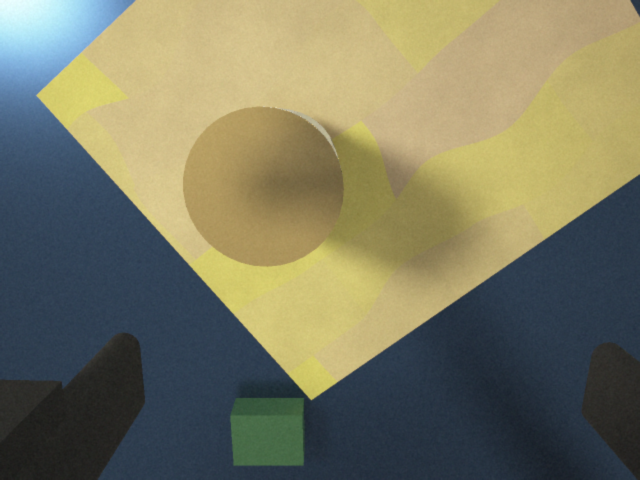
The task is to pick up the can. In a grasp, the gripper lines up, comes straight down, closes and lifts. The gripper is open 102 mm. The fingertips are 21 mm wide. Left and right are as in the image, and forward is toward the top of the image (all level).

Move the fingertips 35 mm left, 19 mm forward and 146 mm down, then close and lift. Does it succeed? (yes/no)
yes

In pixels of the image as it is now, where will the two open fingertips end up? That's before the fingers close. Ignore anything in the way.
(180, 190) and (373, 193)

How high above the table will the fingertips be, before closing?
79 mm

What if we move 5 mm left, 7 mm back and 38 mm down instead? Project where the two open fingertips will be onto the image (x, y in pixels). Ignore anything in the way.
(176, 325) and (498, 331)
